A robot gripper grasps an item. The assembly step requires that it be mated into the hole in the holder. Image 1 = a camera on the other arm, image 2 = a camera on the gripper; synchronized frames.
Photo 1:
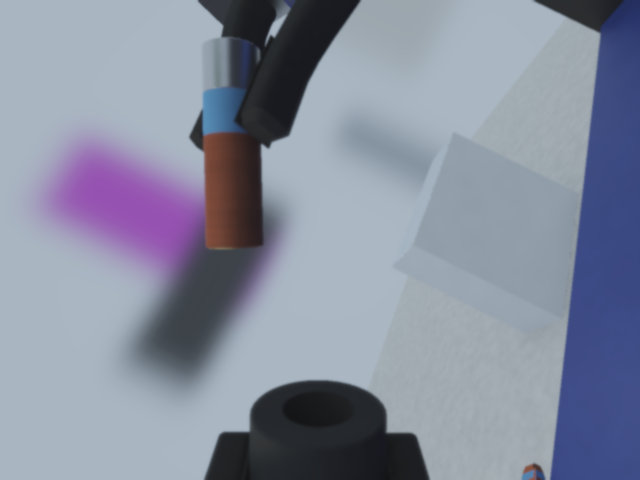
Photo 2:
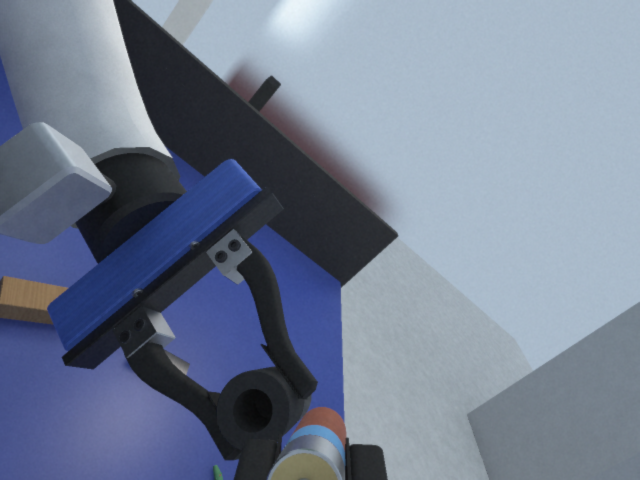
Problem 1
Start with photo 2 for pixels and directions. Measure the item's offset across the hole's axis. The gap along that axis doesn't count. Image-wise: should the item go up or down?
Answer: Up
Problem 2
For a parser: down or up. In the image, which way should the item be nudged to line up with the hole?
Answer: up
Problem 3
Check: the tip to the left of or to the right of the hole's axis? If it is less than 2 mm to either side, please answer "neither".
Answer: Right
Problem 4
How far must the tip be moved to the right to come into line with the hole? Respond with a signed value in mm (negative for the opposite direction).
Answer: -30
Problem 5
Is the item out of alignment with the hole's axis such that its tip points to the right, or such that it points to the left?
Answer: Left
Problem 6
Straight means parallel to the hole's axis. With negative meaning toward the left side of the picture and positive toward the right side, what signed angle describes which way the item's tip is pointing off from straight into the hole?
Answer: -3°
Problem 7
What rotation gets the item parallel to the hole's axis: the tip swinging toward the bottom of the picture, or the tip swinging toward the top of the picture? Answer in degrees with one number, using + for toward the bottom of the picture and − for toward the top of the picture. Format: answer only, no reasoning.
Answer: 1
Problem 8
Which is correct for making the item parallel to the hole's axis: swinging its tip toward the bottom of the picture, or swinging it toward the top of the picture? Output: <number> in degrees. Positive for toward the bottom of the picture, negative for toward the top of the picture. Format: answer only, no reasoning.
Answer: 1
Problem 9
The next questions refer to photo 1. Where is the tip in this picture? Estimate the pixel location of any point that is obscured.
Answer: x=235, y=247
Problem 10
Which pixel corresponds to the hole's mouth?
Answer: x=318, y=407
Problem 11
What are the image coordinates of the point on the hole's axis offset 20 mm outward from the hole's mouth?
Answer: x=319, y=314
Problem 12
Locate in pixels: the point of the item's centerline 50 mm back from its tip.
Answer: x=230, y=48
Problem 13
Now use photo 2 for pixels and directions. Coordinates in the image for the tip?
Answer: x=322, y=432
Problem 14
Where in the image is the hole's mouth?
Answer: x=252, y=410
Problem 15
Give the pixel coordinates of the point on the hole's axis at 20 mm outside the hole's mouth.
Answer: x=235, y=419
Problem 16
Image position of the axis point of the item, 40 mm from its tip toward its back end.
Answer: x=309, y=475
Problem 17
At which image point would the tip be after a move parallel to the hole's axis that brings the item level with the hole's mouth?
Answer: x=332, y=416
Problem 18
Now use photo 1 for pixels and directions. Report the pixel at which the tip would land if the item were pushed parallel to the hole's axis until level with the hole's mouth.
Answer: x=235, y=368
